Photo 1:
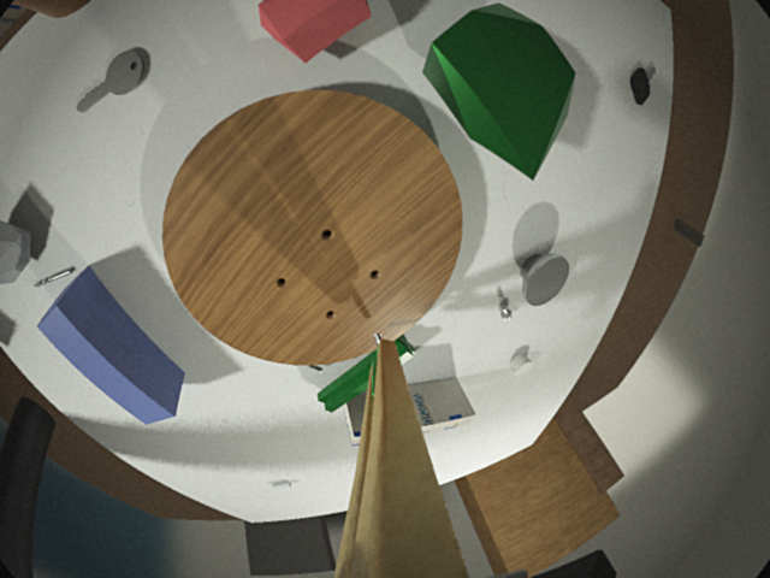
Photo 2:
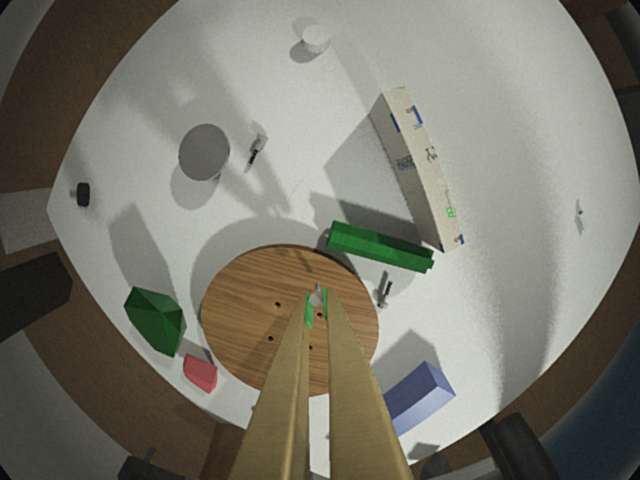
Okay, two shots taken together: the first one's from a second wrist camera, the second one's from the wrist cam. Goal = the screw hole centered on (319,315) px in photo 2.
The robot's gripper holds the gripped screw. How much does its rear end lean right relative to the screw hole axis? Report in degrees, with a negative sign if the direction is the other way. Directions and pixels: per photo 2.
0
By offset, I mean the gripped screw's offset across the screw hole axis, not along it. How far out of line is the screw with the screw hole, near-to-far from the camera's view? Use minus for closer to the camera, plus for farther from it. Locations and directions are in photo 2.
-29 mm
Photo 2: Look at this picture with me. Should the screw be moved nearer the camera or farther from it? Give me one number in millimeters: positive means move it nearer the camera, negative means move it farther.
-29 mm
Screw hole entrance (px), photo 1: (330, 314)
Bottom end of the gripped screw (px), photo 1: (376, 335)
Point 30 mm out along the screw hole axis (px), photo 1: (338, 354)
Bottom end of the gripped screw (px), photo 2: (317, 285)
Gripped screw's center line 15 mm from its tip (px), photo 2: (316, 294)
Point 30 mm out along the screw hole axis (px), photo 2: (318, 337)
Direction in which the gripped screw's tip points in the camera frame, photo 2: [0.02, -0.21, 0.98]
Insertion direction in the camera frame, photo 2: [0.02, -0.21, 0.98]
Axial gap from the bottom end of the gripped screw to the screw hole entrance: 7 mm
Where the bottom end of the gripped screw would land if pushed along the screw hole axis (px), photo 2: (317, 281)
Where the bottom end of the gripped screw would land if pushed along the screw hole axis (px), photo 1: (374, 327)
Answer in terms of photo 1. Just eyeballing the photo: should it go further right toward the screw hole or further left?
It should go further left.
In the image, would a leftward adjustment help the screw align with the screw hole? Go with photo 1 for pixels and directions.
Yes
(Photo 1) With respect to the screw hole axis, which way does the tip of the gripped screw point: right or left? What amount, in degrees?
Hard to tell from this view: probably between 21° left and 11° right. I'd look again from closer, or from another side.
